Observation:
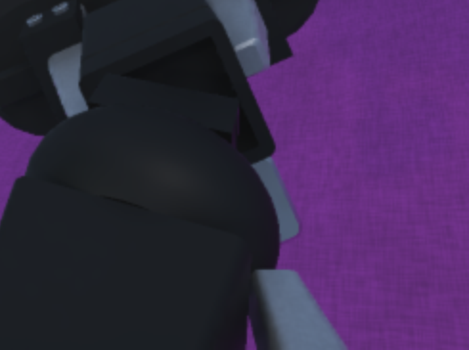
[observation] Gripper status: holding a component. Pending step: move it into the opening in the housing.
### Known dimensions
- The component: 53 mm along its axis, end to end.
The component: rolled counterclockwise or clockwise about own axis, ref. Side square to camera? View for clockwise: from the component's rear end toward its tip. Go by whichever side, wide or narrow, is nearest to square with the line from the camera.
Counterclockwise

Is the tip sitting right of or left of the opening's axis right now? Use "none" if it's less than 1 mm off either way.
Left

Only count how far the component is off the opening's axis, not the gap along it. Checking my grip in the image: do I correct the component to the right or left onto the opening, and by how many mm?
Right, 3 mm

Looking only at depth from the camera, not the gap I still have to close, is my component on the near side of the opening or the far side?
It's on the far side.

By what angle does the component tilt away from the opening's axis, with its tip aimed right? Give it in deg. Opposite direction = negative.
24

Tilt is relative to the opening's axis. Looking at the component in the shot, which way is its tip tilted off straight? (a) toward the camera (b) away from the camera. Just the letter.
a

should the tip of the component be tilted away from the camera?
yes

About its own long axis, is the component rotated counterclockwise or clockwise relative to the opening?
Clockwise

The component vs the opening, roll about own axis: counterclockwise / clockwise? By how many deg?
25° clockwise

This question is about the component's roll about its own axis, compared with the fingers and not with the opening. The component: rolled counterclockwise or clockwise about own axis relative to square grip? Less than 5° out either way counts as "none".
none

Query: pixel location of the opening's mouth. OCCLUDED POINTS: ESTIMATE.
x=178, y=116

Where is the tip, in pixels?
x=170, y=140

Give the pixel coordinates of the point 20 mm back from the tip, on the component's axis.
x=139, y=222

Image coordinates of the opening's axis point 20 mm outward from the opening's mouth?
x=195, y=174

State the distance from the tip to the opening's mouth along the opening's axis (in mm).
7

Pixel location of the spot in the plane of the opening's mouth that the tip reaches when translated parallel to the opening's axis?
x=166, y=122

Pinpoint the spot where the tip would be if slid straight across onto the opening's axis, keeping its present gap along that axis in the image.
x=183, y=133
